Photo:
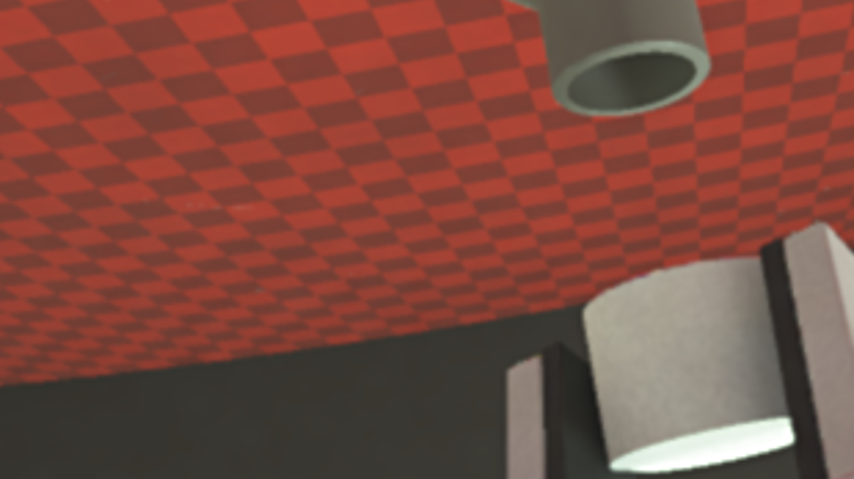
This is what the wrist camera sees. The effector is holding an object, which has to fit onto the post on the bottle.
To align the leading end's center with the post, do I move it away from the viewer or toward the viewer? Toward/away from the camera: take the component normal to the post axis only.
toward

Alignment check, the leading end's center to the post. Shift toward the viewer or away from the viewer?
toward

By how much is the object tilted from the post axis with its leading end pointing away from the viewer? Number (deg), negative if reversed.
0

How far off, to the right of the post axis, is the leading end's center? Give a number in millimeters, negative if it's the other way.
1.5

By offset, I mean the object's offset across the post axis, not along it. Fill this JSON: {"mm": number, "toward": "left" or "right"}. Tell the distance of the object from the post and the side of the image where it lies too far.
{"mm": 1.5, "toward": "right"}

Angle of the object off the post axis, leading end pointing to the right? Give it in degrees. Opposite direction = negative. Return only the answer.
0

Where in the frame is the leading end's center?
(691, 292)

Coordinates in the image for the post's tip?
(632, 82)

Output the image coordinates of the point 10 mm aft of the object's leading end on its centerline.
(712, 395)

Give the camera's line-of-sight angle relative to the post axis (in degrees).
65 degrees
